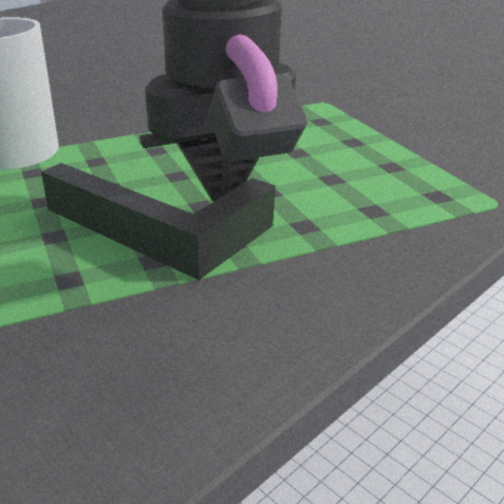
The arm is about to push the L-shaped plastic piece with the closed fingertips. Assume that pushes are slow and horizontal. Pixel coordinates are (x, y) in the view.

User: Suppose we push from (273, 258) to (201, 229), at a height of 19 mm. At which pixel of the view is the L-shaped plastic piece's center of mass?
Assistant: (156, 217)

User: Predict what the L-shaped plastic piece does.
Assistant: It slides along with almost no turn.
